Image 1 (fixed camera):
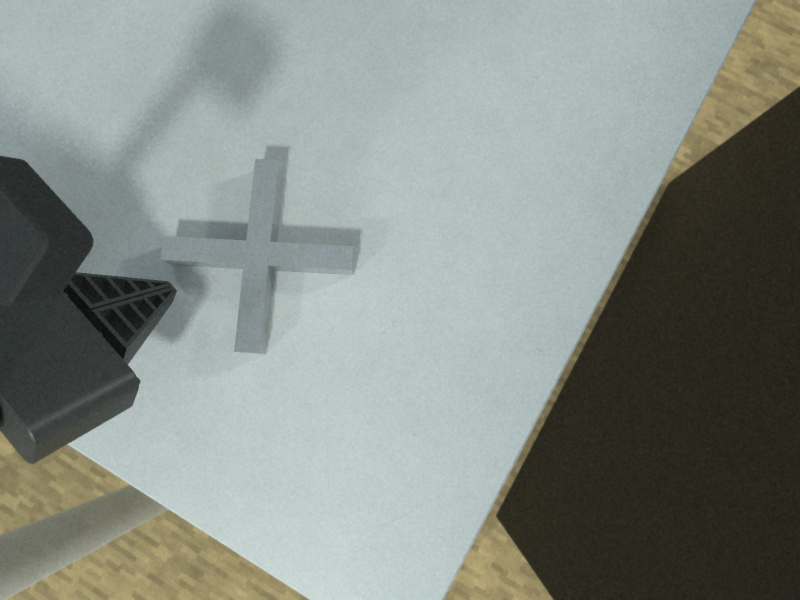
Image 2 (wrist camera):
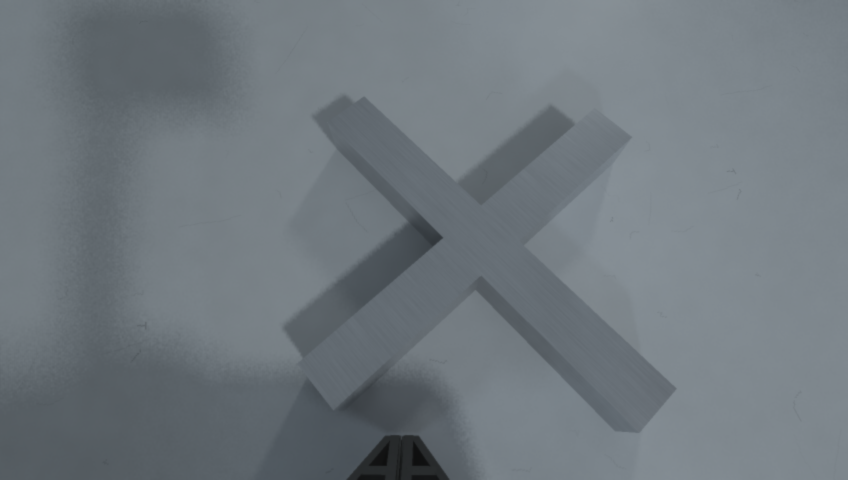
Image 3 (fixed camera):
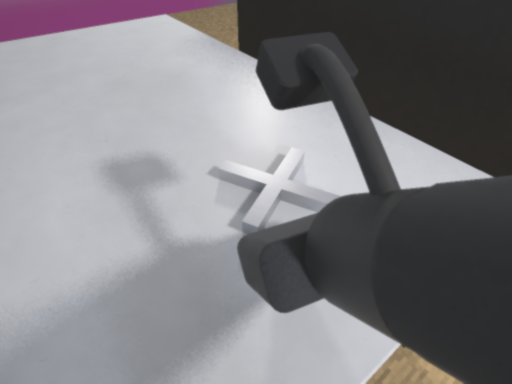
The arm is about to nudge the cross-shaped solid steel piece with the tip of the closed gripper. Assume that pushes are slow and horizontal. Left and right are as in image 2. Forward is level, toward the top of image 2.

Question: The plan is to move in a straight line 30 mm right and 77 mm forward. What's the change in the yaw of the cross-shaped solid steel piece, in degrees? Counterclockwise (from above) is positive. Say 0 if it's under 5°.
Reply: 0

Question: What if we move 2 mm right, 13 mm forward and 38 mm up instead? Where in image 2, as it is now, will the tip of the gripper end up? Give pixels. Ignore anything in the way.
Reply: (401, 401)
